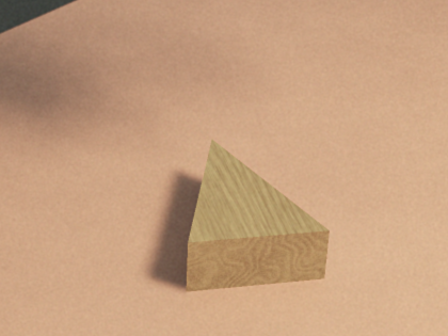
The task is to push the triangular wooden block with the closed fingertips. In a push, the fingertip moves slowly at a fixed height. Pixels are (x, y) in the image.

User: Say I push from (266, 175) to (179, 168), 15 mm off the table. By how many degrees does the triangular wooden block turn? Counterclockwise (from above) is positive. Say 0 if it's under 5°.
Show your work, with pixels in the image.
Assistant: In the image, it goes mostly left.
The center of mass is at (240, 224). Projected to the push's height, it's at (240, 219).
The push's line passes above the center of mass.
Pushing left, above the center of mass, turns it counterclockwise.
Answer: 28
